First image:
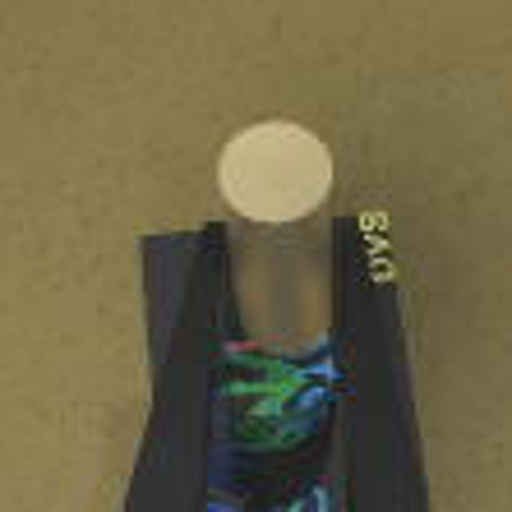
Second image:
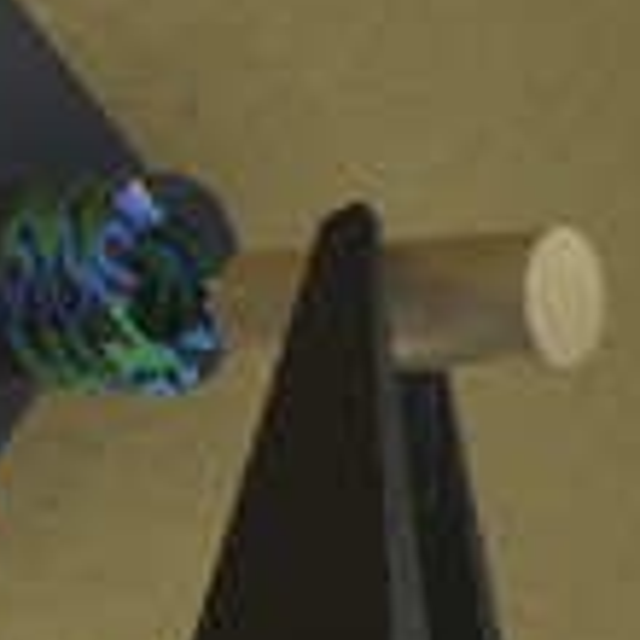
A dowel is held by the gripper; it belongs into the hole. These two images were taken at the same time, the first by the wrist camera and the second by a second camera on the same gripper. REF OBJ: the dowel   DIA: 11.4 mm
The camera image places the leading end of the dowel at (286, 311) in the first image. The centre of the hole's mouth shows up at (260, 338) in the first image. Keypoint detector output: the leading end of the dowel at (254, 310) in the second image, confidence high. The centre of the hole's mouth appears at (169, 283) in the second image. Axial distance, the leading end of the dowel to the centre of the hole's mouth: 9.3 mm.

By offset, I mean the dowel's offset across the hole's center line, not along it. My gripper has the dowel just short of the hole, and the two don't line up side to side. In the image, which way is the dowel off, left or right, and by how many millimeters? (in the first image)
Right, 3 mm
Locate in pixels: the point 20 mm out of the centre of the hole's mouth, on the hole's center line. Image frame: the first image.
(259, 271)
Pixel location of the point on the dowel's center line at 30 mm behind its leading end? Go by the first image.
(276, 194)
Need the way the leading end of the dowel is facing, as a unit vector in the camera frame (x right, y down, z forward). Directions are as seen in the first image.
[0.05, 0.40, 0.91]
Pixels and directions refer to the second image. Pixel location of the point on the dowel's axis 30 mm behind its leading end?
(516, 298)
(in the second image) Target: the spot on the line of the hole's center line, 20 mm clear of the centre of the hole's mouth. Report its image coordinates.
(330, 281)
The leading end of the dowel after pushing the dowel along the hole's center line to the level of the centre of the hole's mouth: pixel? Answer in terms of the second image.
(182, 310)
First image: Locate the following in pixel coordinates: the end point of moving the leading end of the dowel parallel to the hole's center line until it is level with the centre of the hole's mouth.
(285, 341)
